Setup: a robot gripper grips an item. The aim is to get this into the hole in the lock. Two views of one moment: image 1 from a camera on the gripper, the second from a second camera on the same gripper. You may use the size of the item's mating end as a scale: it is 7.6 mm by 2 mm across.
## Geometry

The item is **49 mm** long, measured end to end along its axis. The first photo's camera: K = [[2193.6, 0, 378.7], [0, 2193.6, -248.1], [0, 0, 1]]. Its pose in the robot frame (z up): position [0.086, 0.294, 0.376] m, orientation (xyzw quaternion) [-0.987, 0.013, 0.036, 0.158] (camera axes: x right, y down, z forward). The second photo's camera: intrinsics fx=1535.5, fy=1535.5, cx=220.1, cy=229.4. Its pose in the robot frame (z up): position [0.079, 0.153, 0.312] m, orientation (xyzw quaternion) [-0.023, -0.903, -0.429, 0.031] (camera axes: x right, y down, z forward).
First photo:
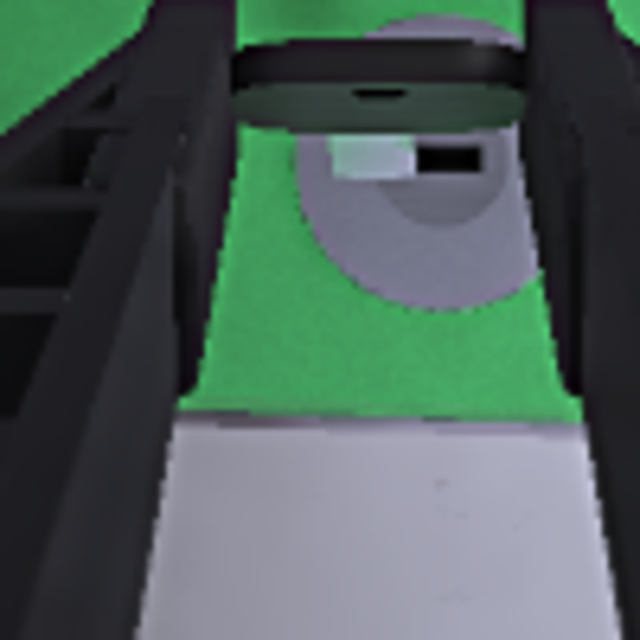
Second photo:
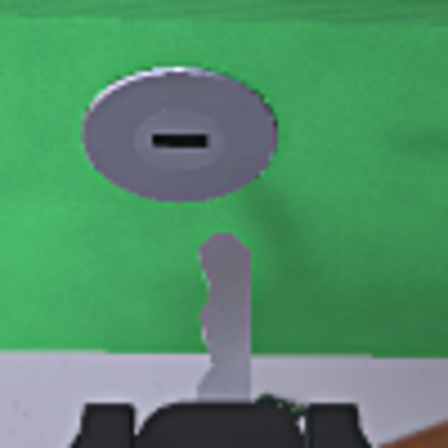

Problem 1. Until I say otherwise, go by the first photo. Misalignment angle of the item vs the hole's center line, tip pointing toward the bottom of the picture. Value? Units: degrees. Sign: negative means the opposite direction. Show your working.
Tip at (375, 168)
30 mm back along its center line: (378, 109)
If it were straight, that would be at (375, 117)
The difference has a component of 8.3 px toward the top of the picture
At about 13.03 px/mm, that's 8.3 / 13.03 = 0.6 mm
Its tail end leans asin(0.6 / 30) = 1° that way, so its tip points toward the bottom of the picture
Final answer: 1
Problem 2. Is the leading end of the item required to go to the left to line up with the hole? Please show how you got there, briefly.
Tip at (375, 168), hole at (441, 158)
Gap along the axis ≈ 21.8 mm
Pushed straight in, it lands at (376, 196)
Its miss has a component of 65.2 px to the left
Scale that way ≈ 10.05 px/mm
Offset = 65.2 / 10.05 = 6.5 mm
Final answer: no
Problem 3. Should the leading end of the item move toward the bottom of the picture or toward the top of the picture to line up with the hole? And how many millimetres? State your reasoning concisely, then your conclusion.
Tip at (375, 168), hole at (441, 158)
Gap along the axis ≈ 21.8 mm
Pushed straight in, it lands at (376, 196)
Its miss has a component of 38.1 px toward the bottom of the picture
Scale that way ≈ 10.16 px/mm
Offset = 38.1 / 10.16 = 3.8 mm
Final answer: 3.8 mm up
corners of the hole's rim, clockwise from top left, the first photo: (399, 143), (483, 145), (483, 174), (398, 171)
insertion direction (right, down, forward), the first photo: [0.00, 0.31, 0.95]
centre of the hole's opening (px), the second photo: (179, 140)
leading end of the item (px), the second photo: (222, 237)
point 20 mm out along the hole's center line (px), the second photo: (177, 244)
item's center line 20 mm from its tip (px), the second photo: (221, 357)
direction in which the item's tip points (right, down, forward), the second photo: [0.01, -0.79, 0.62]
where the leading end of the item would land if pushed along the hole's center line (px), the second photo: (222, 123)
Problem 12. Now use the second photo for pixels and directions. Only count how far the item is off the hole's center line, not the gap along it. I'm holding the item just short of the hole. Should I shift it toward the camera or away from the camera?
I should shift it away from the camera.
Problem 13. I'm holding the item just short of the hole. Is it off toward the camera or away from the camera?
It's off toward the camera.
